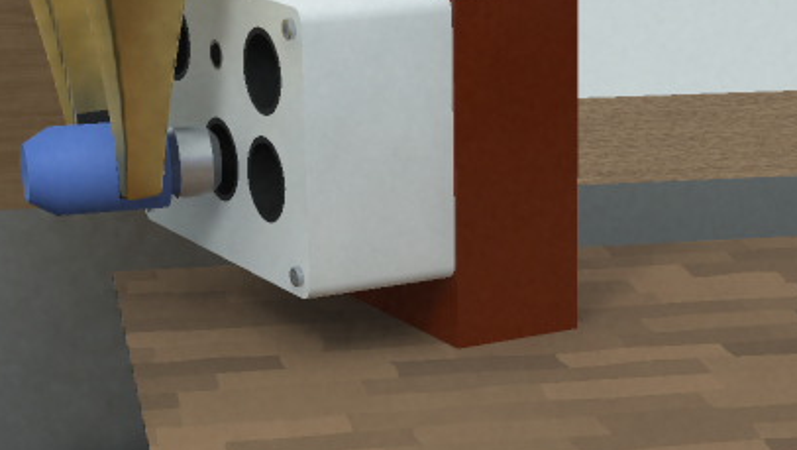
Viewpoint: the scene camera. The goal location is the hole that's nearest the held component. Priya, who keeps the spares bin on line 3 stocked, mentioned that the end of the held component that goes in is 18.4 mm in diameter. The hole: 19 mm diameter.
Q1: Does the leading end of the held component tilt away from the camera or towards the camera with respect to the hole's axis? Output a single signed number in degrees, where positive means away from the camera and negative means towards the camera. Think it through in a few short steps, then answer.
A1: If it were straight, the held component would be seen about 67° from end-on
It's seen about 79° from end-on
Its tail end leans 79 - 67 = 12° away from the camera, so its leading end points towards the camera
Final answer: -12

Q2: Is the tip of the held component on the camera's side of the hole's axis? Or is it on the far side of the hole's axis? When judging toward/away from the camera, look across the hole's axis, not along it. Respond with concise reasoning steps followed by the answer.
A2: Leading end at (217, 159), hole at (220, 159)
Gap along the axis ≈ 1.9 mm
Pushed straight in, it lands at (223, 158)
Its miss has a component of 3.0 px towards the camera
Scale that way ≈ 1.53 px/mm
Offset = 3.0 / 1.53 = 2.0 mm
Final answer: camera's side

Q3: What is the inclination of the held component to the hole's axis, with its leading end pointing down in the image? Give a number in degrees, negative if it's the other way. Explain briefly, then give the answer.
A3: Leading end at (217, 159)
30 mm back along its center line: (101, 167)
If it were straight, that would be at (108, 172)
The difference has a component of 5.5 px up in the image
At about 3.94 px/mm, that's 5.5 / 3.94 = 1.4 mm
Its tail end leans asin(1.4 / 30) = 3° that way, so its leading end points down in the image
Final answer: 3

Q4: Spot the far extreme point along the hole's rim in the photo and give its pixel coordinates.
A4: (206, 160)

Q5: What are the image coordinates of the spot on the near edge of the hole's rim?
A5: (235, 157)
